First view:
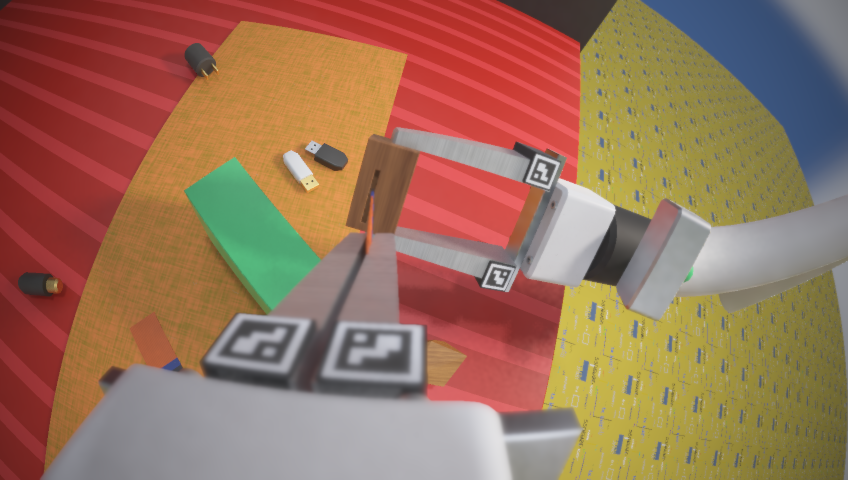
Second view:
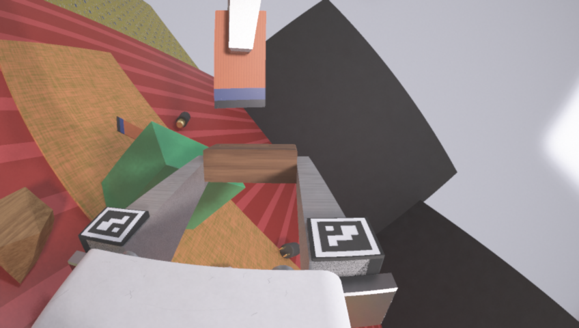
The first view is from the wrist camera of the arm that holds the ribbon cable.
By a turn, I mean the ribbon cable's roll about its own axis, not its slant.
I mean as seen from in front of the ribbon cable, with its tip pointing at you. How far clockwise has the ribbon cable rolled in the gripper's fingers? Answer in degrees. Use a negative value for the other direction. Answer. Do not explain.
-3
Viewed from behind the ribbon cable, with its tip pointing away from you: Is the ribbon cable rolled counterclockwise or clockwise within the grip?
clockwise
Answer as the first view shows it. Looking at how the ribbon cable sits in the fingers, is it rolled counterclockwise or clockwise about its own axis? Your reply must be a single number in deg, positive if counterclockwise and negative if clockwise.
-3
